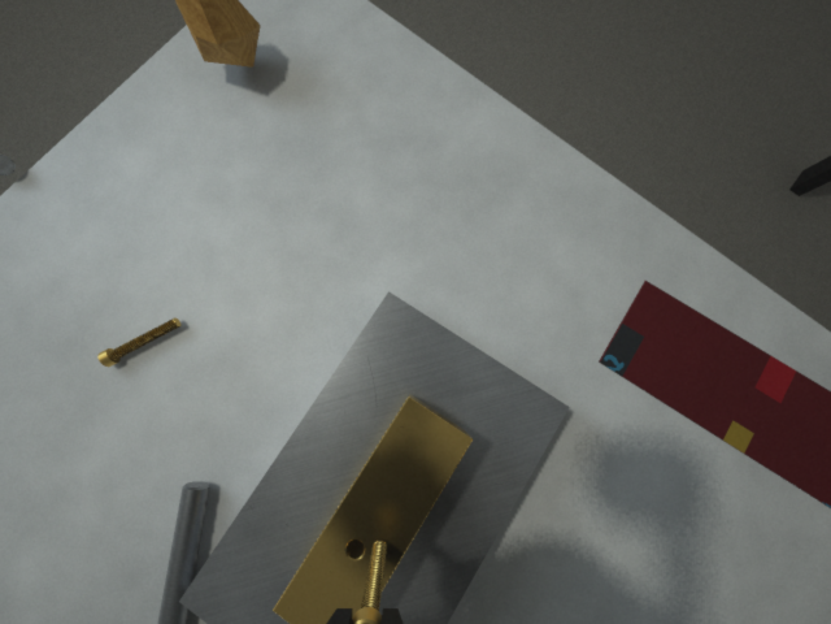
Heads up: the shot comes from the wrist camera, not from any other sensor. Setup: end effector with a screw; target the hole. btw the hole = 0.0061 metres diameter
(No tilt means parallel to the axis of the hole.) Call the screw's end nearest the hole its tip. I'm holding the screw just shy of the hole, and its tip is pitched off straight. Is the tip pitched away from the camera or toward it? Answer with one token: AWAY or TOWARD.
TOWARD
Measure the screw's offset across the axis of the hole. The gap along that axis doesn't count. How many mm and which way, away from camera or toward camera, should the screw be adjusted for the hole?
3.8 mm away from the camera.
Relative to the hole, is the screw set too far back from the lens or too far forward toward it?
Too far forward toward the lens, 3.8 mm.
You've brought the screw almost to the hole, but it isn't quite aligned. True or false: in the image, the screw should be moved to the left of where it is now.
True
